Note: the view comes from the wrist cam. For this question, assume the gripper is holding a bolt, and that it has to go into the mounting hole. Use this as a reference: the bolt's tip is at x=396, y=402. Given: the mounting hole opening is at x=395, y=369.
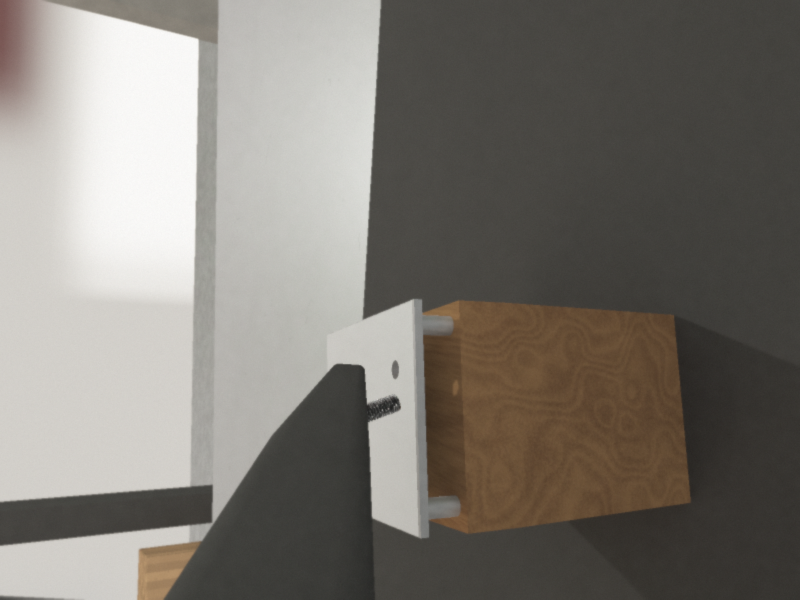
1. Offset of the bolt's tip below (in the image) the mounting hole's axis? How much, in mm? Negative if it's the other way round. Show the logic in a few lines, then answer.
Leading end at x=396, y=402, mounting hole at x=395, y=369
Gap along the axis ≈ 10.6 mm
Pushed straight in, it lands at x=441, y=401
Its miss has a component of 32.0 px toward the bottom of the picture
Scale that way ≈ 4.28 px/mm
Offset = 32.0 / 4.28 = 7.5 mm
Answer: 7.5
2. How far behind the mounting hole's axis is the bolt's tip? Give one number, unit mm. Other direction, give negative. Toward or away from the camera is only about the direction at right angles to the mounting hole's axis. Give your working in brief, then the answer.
Leading end at x=396, y=402, mounting hole at x=395, y=369
Gap along the axis ≈ 10.6 mm
Pushed straight in, it lands at x=441, y=401
Its miss has a component of 45.7 px toward the viewer
Scale that way ≈ 1.76 px/mm
Offset = 45.7 / 1.76 = 26.0 mm
Answer: -26.0
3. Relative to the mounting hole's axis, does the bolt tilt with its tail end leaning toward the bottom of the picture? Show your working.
Leading end at x=396, y=402
10 mm back along its center line: x=353, y=417
If it were straight, that would be at x=351, y=403
The difference has a component of 14.3 px toward the bottom of the picture
At about 4.99 px/mm, that's 14.3 / 4.99 = 2.9 mm
Its tail end leans asin(2.9 / 10) = 17° that way, so its leading end points toward the top of the picture
Answer: Yes
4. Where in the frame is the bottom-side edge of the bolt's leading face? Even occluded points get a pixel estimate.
x=399, y=411
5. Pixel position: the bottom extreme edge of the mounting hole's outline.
x=395, y=379
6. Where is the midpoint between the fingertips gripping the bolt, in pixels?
x=347, y=411
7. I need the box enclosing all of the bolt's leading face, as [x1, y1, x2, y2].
[391, 393, 401, 411]
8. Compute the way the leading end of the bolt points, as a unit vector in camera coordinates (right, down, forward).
[0.86, -0.25, 0.44]
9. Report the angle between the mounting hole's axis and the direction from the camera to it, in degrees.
67°
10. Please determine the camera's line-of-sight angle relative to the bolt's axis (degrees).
67°
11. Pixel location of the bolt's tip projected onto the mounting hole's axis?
x=355, y=369
